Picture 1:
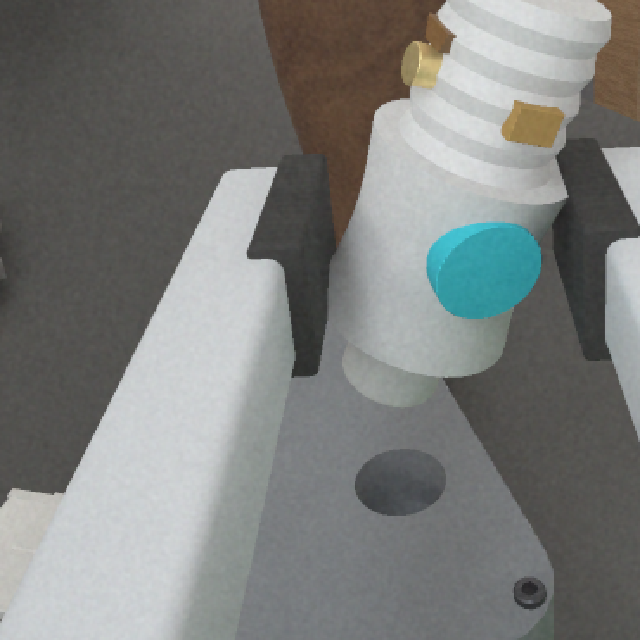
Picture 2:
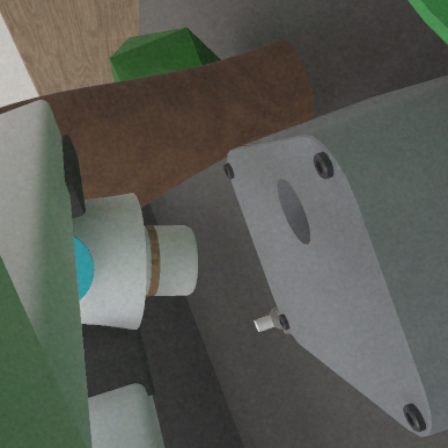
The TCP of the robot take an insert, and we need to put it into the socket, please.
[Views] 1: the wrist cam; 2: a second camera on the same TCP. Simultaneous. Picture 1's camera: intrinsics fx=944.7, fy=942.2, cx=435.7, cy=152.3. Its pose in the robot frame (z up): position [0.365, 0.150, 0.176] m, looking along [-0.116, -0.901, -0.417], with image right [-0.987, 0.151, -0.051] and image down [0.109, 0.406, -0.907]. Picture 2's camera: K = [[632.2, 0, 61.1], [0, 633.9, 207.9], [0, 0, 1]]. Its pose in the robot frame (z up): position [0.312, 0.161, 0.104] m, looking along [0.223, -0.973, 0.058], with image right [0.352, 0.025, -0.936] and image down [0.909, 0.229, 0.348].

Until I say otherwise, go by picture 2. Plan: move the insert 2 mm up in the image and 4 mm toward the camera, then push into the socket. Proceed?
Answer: No. That move goes the wrong way. Swing the insert's rear end 18.9° down in the image and 10.3° away from the camera, pivoting on its tip. Move the insert 2 mm up in the image and 4 mm away from the camera. Then push it straight in.

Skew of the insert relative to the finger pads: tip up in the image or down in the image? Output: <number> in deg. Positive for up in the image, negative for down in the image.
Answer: -21.5
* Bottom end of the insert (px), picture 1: [388, 375]
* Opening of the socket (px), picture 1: [400, 480]
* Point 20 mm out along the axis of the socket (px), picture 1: [391, 378]
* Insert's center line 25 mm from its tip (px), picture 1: [443, 229]
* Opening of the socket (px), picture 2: [293, 211]
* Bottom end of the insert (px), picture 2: [188, 260]
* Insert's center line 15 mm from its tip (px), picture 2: [114, 261]
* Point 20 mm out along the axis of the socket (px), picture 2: [200, 245]
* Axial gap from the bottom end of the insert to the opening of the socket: 24 mm
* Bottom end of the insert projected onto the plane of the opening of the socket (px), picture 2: [301, 219]
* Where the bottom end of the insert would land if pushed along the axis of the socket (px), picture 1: [399, 500]
